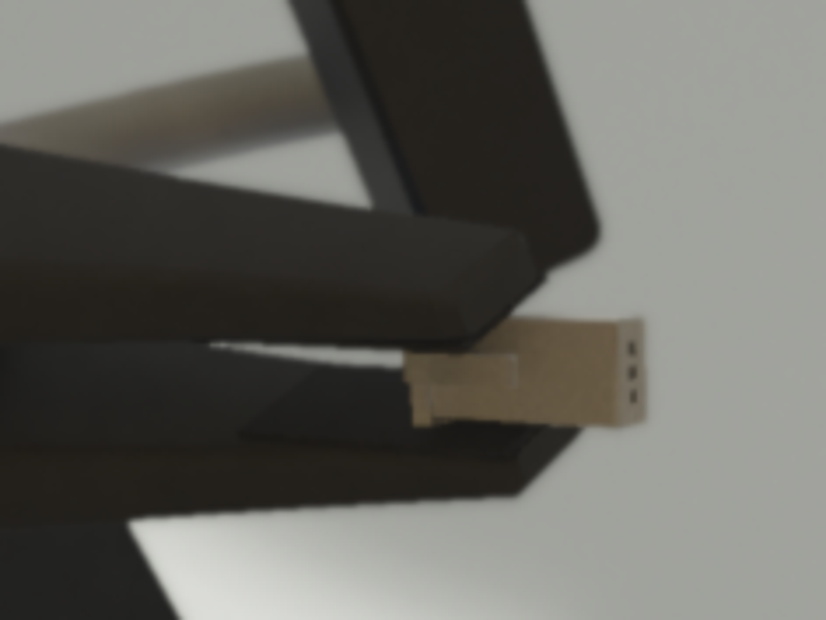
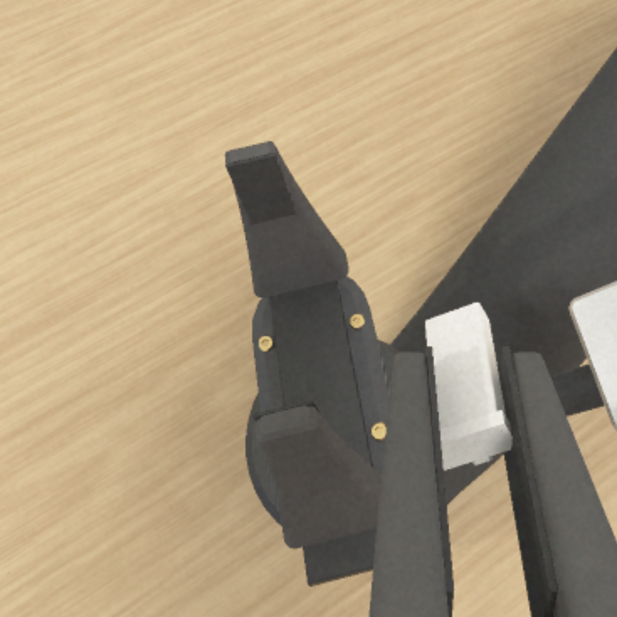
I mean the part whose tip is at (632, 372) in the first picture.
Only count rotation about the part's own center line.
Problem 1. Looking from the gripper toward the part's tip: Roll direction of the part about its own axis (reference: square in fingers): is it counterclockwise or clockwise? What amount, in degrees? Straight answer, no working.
26° counterclockwise
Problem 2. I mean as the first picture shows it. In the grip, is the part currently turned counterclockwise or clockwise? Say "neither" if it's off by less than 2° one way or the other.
Clockwise
